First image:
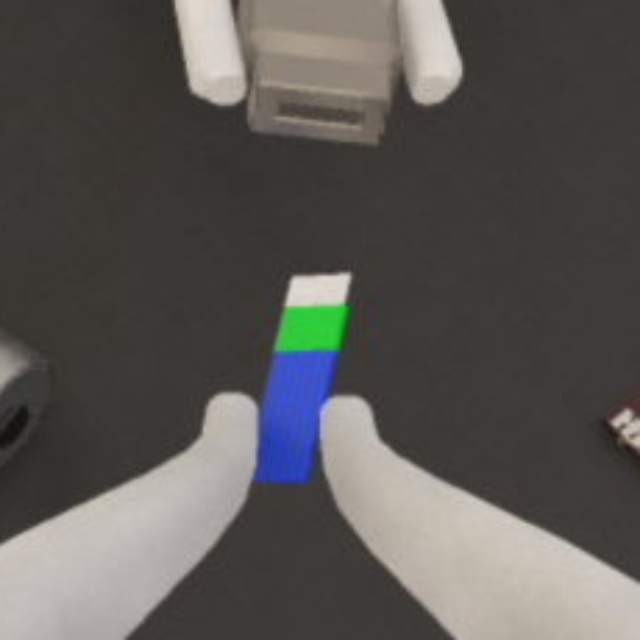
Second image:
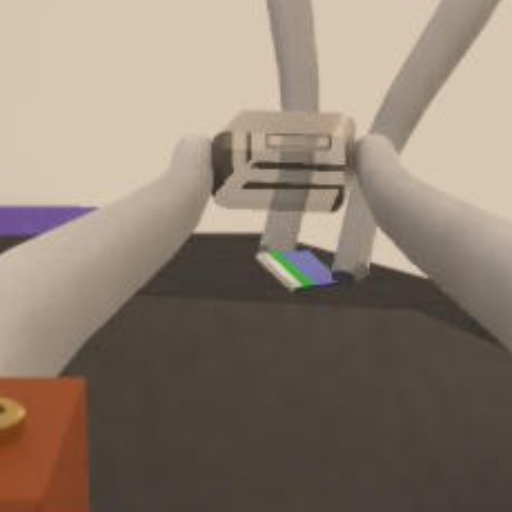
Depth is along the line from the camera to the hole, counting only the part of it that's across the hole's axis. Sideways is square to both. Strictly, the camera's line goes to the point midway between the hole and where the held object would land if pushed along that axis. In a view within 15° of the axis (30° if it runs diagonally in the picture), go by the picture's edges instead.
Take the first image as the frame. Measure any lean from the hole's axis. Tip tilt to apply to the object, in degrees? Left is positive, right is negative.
+13°
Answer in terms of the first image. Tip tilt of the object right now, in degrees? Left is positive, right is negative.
-13°
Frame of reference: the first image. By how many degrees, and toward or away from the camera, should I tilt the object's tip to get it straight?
13 degrees, away from the camera.
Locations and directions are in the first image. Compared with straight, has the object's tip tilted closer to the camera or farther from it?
Closer to the camera.
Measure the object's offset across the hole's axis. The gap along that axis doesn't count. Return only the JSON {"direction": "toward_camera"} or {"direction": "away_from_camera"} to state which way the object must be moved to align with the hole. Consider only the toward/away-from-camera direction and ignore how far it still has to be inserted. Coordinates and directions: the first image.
{"direction": "toward_camera"}
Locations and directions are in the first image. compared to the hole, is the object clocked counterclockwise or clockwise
counterclockwise
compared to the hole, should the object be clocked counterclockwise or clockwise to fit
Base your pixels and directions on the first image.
clockwise
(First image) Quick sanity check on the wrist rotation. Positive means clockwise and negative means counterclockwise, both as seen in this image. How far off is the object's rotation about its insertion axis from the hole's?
-37°
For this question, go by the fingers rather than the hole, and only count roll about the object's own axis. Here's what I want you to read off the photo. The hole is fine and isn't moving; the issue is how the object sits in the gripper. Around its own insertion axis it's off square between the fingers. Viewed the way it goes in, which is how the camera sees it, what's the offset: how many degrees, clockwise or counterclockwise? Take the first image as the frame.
30 degrees counterclockwise
